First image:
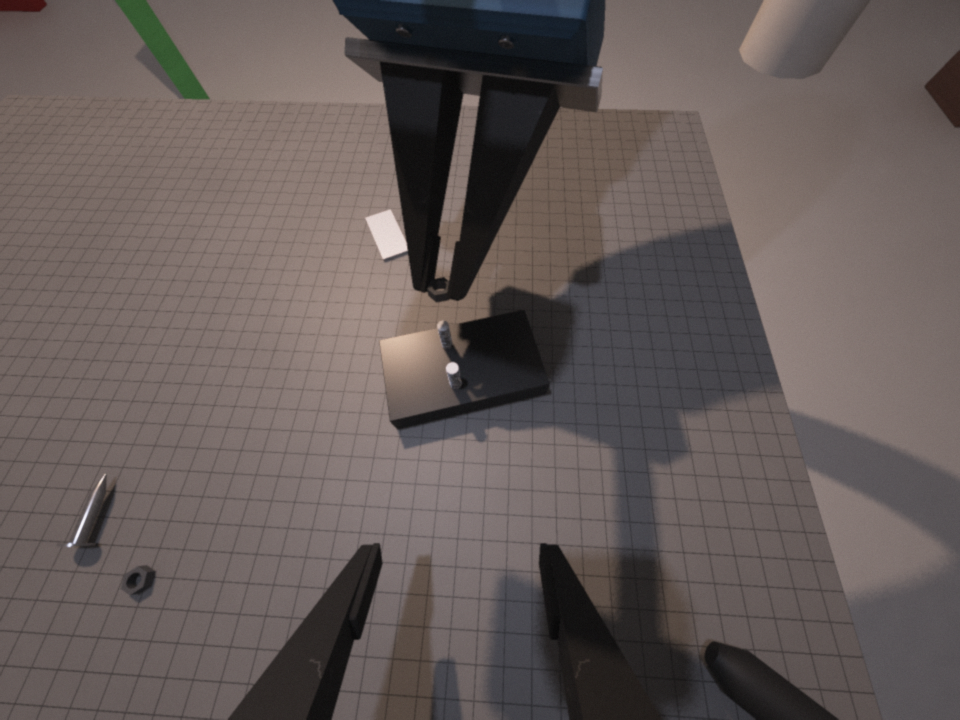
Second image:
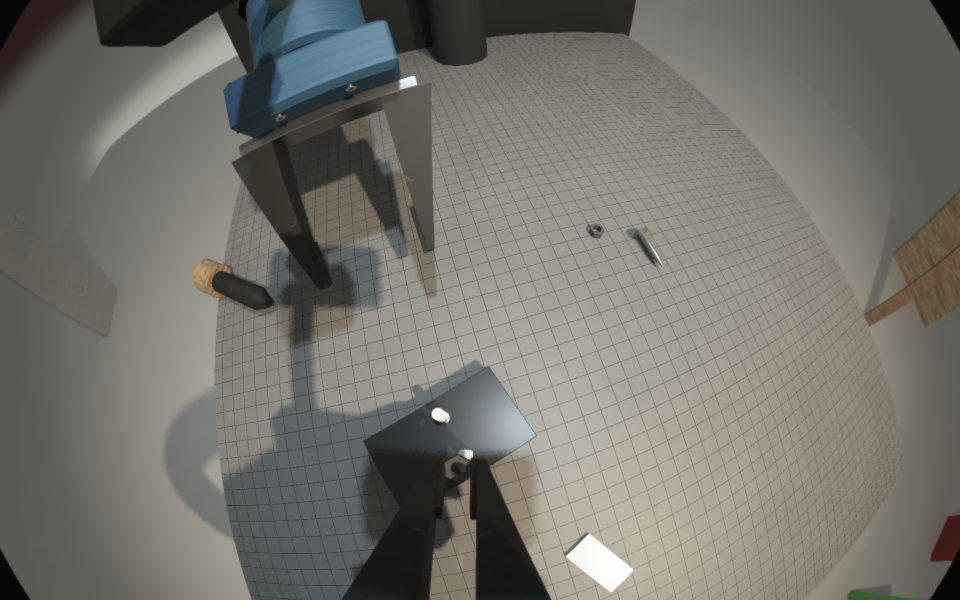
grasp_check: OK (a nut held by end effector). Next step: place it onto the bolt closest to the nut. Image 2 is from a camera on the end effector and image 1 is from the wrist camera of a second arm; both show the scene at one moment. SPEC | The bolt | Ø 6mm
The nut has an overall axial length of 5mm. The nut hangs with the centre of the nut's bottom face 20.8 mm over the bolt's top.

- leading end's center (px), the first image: (440, 294)
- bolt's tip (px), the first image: (442, 325)
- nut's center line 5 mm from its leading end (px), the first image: (439, 286)
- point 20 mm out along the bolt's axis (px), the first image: (437, 302)
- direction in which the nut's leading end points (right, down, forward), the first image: [0.01, 0.55, 0.83]
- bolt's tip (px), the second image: (463, 455)
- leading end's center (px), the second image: (458, 466)
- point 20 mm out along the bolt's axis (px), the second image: (458, 456)
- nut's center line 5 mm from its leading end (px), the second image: (457, 469)
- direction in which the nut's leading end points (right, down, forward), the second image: [0.00, 0.30, 0.95]
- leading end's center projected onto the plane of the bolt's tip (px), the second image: (463, 464)
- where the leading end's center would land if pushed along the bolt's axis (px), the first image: (445, 318)
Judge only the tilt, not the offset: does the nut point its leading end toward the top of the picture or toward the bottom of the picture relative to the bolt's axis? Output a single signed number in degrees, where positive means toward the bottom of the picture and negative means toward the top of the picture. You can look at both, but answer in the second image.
-8
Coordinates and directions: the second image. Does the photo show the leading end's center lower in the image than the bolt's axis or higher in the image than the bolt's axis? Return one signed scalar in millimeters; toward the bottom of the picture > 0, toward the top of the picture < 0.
4.2
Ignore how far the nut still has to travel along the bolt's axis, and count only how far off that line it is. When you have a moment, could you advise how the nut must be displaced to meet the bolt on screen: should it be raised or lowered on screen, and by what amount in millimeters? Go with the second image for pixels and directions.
Raised, 4.2 mm
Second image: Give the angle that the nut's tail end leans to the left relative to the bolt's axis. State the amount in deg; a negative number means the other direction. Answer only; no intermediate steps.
-3
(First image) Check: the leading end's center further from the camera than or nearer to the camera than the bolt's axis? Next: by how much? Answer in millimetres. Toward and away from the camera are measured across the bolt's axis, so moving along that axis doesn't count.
further, 3.6 mm
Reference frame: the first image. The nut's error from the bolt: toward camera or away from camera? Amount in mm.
Away from camera, 3.6 mm.
